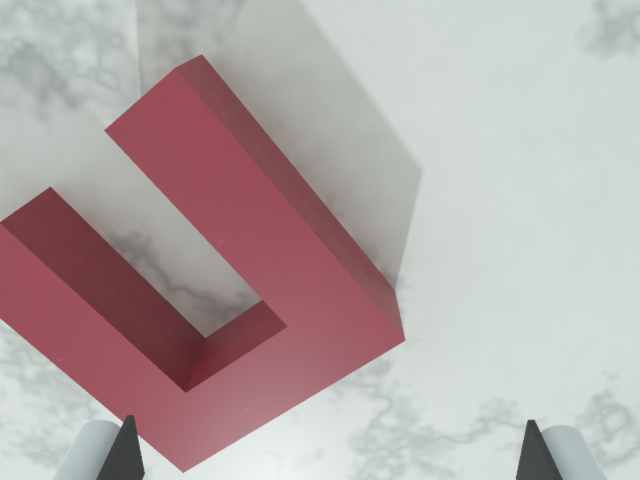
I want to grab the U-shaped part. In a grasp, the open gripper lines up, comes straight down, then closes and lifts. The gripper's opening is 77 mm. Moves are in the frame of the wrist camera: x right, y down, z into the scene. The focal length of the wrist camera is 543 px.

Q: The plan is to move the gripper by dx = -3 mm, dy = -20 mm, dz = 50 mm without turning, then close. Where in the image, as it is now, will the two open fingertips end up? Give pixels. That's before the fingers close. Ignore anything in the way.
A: (185, 314) and (446, 316)

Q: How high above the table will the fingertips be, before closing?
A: 35 mm

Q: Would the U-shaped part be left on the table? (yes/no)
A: yes

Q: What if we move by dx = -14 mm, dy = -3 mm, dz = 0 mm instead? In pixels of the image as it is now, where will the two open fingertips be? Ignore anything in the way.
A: (70, 430) and (450, 434)

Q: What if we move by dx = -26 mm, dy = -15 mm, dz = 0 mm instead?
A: (11, 371) and (390, 375)

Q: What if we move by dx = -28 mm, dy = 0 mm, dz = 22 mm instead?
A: (56, 409) and (371, 413)

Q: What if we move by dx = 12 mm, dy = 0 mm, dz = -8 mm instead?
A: (187, 460) and (600, 466)

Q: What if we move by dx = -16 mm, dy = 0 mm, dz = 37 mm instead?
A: (127, 392) and (411, 395)

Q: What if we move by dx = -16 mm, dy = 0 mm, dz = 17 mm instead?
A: (96, 417) and (425, 421)
